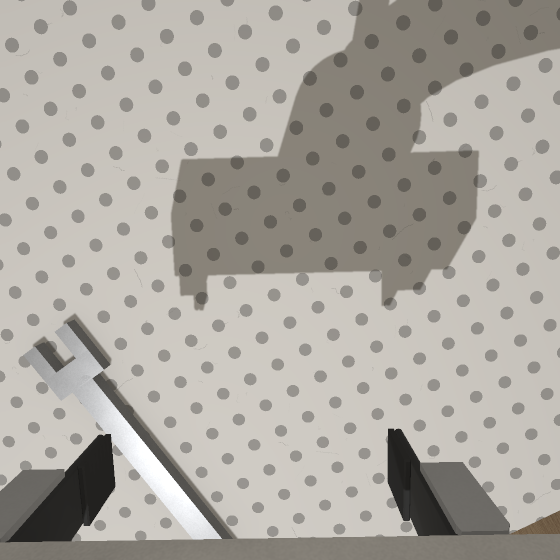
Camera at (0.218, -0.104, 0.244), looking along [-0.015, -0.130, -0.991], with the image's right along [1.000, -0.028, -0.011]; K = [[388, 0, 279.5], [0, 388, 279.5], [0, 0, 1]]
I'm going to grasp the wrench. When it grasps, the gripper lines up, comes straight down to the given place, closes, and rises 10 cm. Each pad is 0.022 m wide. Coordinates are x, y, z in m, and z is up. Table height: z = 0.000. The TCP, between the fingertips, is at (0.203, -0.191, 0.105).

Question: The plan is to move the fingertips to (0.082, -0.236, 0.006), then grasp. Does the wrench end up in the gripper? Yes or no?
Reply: Yes

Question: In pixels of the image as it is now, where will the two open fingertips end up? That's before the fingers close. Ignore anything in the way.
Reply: (2, 438) and (161, 435)

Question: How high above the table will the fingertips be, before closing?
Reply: 0.006 m

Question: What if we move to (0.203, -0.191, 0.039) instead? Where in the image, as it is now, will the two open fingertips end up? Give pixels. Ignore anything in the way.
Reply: (165, 389) and (355, 385)

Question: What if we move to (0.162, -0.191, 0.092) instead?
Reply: (30, 443) and (280, 438)
